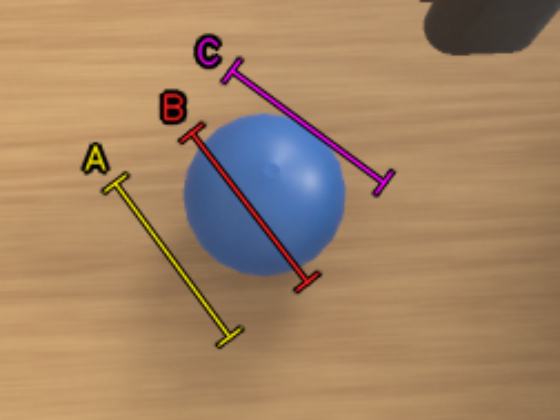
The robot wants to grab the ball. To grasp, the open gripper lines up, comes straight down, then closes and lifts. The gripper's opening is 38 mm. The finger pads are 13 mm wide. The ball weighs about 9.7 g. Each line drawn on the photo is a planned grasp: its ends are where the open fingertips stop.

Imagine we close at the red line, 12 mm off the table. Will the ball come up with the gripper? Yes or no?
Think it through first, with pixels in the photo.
Open fingertips: [191, 133] and [307, 282]
Way in: clear.
The fingers overlap it by 20 mm from their tips.
Width at the pads: 30 mm
Once gripped, the pads press on it head-on.
Weight: about 9.7 g
Center of mass: [264, 195], 3 mm horizontally from the middle of where it's gripped
The pads can hold that.
Answer: Yes
